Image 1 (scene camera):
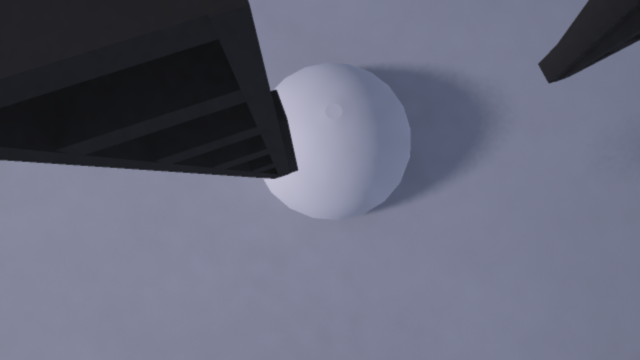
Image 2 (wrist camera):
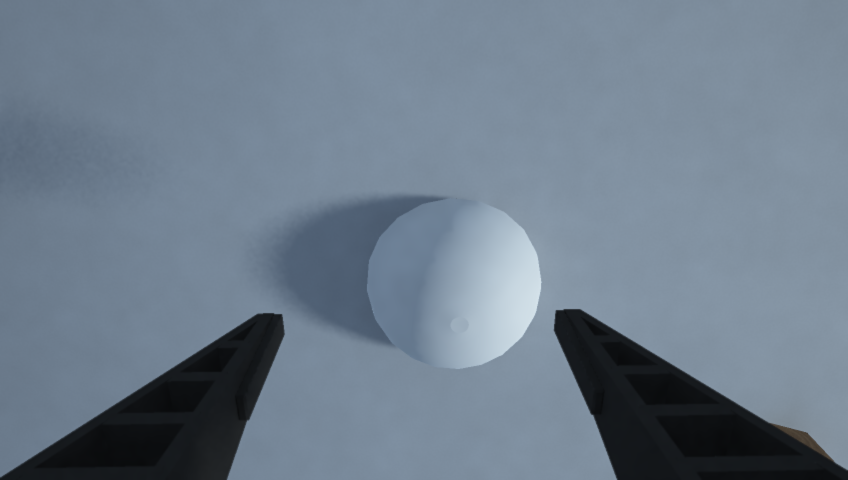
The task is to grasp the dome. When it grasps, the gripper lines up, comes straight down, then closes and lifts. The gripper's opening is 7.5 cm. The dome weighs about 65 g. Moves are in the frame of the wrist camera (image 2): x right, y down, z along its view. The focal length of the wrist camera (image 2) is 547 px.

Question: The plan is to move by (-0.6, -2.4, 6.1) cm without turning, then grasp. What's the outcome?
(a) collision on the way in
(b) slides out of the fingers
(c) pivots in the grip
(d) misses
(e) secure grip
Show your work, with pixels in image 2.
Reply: Open fingertips: (308, 238) and (501, 235)
Their height above the table: 1.6 cm
Way in: a finger hits the dome at (504, 250).
Answer: a

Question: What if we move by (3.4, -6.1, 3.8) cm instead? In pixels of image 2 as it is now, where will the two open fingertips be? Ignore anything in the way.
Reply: (409, 130) and (624, 128)

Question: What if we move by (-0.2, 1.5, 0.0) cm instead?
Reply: (278, 379) and (548, 375)

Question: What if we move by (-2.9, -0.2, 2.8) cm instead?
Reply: (217, 304) and (445, 301)

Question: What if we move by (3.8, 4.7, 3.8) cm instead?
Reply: (421, 442) and (636, 439)

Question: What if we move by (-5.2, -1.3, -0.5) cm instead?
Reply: (86, 277) and (365, 273)

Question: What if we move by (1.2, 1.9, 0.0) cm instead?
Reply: (328, 392) and (598, 388)

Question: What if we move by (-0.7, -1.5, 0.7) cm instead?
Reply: (265, 266) and (525, 263)

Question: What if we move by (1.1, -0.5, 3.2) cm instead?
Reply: (342, 295) and (565, 292)
